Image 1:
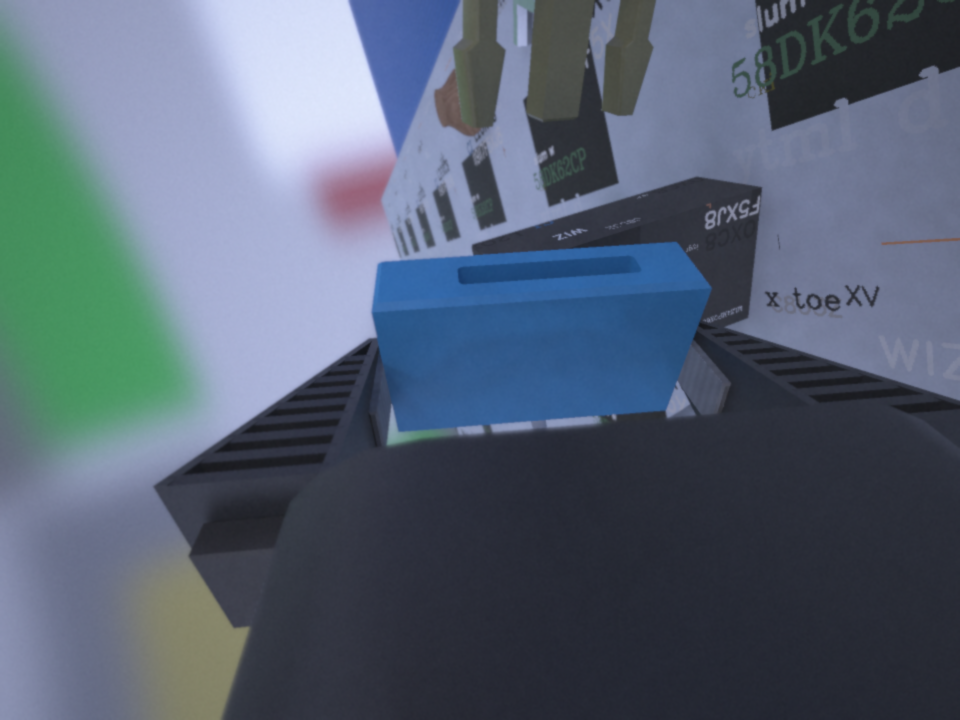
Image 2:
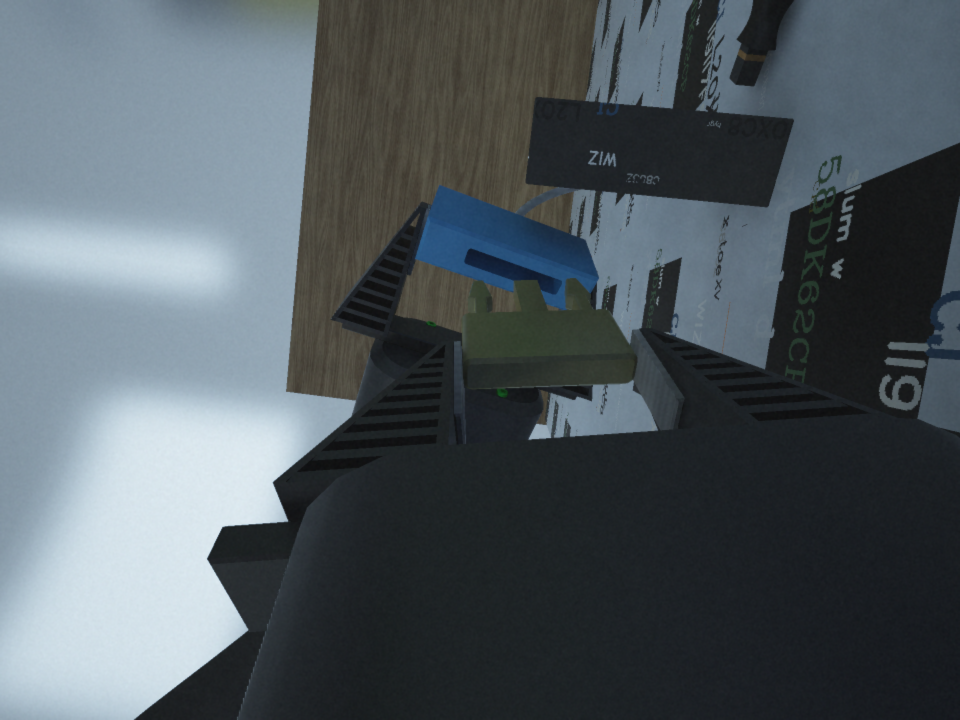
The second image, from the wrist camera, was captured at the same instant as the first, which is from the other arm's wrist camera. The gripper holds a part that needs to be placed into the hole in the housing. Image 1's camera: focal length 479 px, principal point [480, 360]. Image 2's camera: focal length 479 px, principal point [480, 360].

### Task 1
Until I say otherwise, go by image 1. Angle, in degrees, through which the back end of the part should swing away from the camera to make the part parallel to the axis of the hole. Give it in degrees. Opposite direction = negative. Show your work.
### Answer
If it were straight, the part would be seen about 73° from end-on
It's seen about 79° from end-on
Its back end leans 79 - 73 = 6° further from the camera, so its leading end points nearer to the camera
Answer: -6
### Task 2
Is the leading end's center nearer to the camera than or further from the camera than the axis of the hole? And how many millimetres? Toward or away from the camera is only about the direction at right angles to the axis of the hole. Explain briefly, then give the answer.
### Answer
Image 1: leading end at [551, 117], hole at [548, 269]
Image 2: leading end at [524, 287], hole at [513, 272]
Let g be the gap along the axis, d the offset away from image 1's camera, and s the offset to the right in image 1
s ≈ -1.8 mm
In image 1 it looks 26.2 mm out along the axis: 0.84 g + 0.54 d + 0.01 s = 26.2
In image 2 it looks 5.0 mm out along the axis: 0.44 g - 0.71 d + 0.55 s = 5.0
Solving: g = 26.2 mm, d = 7.8 mm
Answer: further, 7.8 mm
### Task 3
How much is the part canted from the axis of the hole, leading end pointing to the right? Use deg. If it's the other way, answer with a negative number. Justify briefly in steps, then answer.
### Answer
Leading end at [551, 117]
10 mm back along its center line: [558, 50]
If it were straight, that would be at [556, 51]
The difference has a component of 2.4 px to the right
At about 6.22 px/mm, that's 2.4 / 6.22 = 0.4 mm
Its back end leans asin(0.4 / 10) = 2° that way, so its leading end points to the left
Answer: -2
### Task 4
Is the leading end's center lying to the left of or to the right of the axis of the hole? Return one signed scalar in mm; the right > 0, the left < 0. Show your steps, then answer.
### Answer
Leading end at [551, 117], hole at [548, 269]
Gap along the axis ≈ 26.2 mm
Pushed straight in, it lands at [541, 249]
Its miss has a component of 8.7 px to the left
Scale that way ≈ 4.85 px/mm
Offset = 8.7 / 4.85 = 1.8 mm
Answer: -1.8
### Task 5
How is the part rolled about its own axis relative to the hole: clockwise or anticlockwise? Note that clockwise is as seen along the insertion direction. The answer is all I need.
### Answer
anticlockwise
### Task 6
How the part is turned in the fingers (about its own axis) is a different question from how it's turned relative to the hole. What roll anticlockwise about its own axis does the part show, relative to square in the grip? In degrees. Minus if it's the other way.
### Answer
-2
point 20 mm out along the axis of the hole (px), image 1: [557, 170]
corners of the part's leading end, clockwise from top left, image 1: [460, 120], [615, 108], [634, 115], [474, 128]
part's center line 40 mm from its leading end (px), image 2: [545, 356]
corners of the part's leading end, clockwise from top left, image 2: [472, 280], [577, 278], [575, 294], [472, 297]
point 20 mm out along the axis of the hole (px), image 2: [514, 299]
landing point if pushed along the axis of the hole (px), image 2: [522, 253]
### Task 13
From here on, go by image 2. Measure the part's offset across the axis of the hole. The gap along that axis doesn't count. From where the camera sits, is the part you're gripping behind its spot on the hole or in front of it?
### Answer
In front
